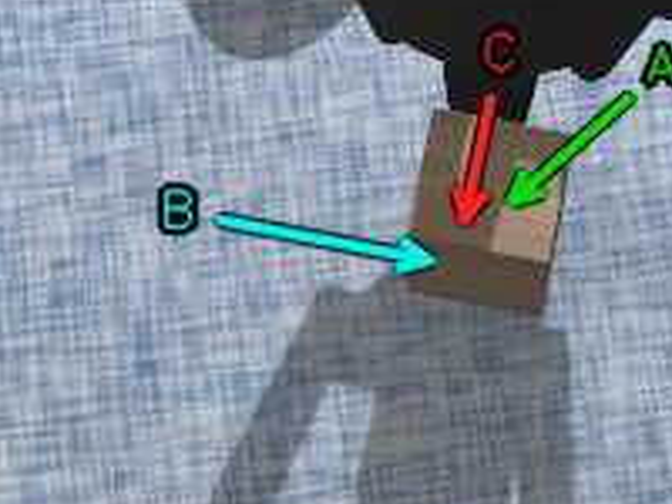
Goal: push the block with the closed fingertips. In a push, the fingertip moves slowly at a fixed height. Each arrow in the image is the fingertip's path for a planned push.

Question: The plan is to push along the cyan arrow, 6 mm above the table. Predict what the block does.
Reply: It slides, and turns counterclockwise by about 25° (seen from above).
